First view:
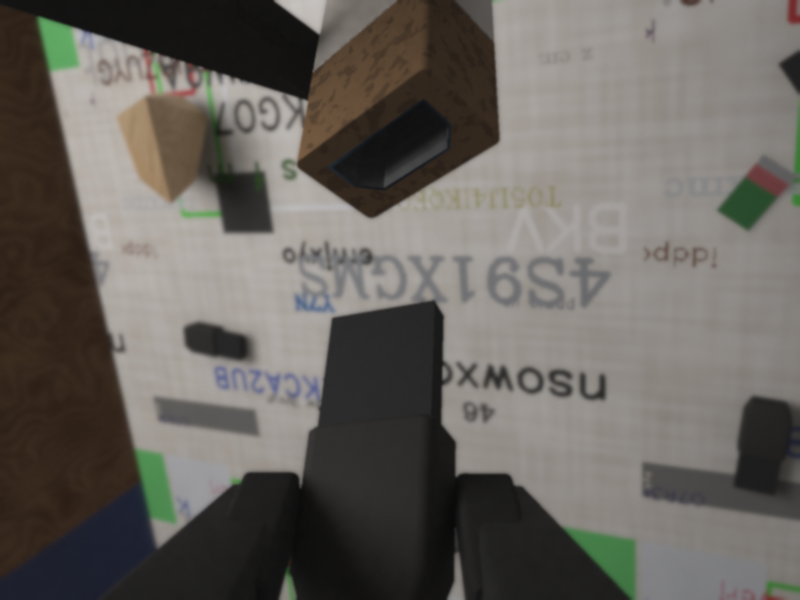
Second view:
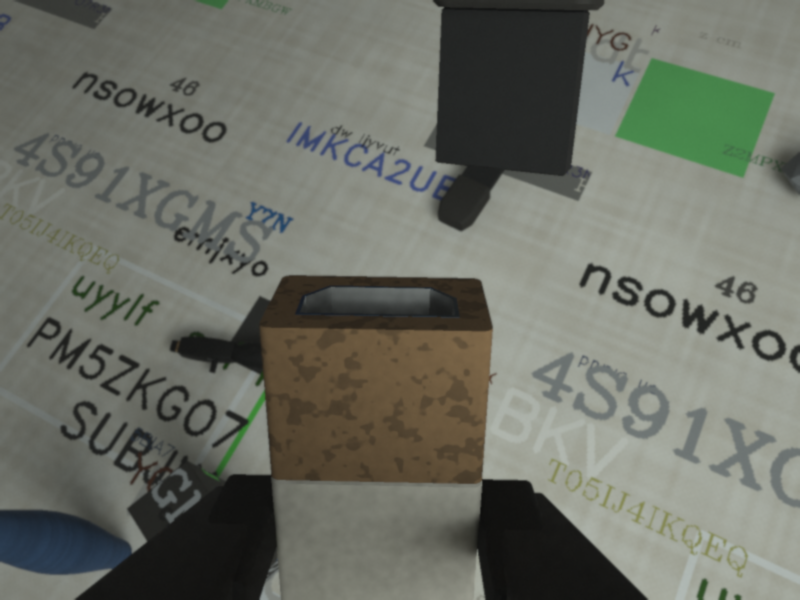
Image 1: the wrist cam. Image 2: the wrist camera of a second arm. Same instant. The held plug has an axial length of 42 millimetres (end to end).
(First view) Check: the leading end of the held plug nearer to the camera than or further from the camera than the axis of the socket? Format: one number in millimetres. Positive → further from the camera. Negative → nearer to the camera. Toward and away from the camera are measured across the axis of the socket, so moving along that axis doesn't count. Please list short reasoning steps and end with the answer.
The first view: tip at (391, 320), socket at (395, 153)
The second view: tip at (505, 164), socket at (378, 300)
Let g be the gap along the axis, d the offset away from the first view's camera, and s the offset to the right in the first view
s ≈ 0.9 mm
In the first view it looks 24.1 mm out along the axis: 0.69 g + 0.72 d - 0.01 s = 24.1
In the second view it looks 15.8 mm across the axis (right is positive): 0.75 d - 0.66 s = 15.8
Solving: g = 12.1 mm, d = 21.9 mm
=> 21.9
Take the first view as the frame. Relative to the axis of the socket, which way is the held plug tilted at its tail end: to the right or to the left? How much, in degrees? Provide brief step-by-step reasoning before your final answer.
Tip at (391, 320)
30 mm back along its center line: (375, 526)
If it were straight, that would be at (378, 526)
The difference has a component of 2.8 px to the left
At about 8.13 px/mm, that's 2.8 / 8.13 = 0.3 mm
Its tail end leans asin(0.3 / 30) = 1° that way, so its tip points to the right
=> Left, 1 degree
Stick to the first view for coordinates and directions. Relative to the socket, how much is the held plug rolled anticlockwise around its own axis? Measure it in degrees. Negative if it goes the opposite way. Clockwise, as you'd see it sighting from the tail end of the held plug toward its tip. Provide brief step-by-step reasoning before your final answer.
Across its tip, its midline runs from (342, 328) to (442, 311)
Matched to the socket, that would run from (353, 337) to (432, 301)
So it's rolled about 22° clockwise
=> -22
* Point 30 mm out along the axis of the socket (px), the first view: (381, 352)
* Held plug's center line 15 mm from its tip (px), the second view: (515, 35)
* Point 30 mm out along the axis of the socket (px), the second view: (378, 5)
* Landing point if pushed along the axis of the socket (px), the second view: (498, 255)
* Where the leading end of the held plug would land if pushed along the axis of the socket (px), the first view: (395, 255)
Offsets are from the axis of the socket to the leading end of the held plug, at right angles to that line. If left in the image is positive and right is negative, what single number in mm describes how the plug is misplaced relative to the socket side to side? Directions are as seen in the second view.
-14.2 mm
